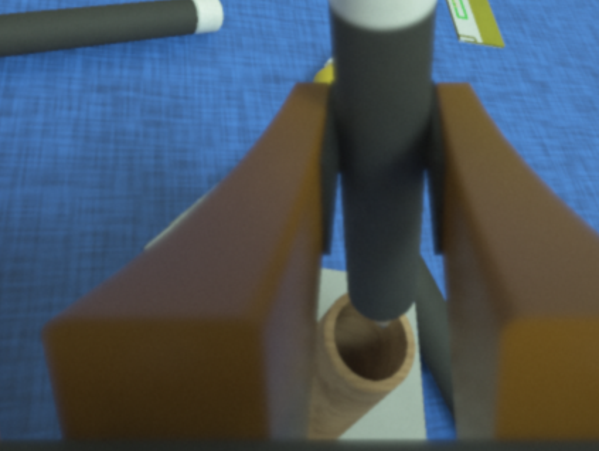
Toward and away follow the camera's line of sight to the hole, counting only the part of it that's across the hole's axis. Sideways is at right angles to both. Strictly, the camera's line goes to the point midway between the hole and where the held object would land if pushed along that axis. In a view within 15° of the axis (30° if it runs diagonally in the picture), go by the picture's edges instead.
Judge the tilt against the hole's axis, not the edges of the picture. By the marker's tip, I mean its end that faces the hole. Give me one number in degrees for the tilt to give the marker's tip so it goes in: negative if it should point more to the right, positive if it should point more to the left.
+17°

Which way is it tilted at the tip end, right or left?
right
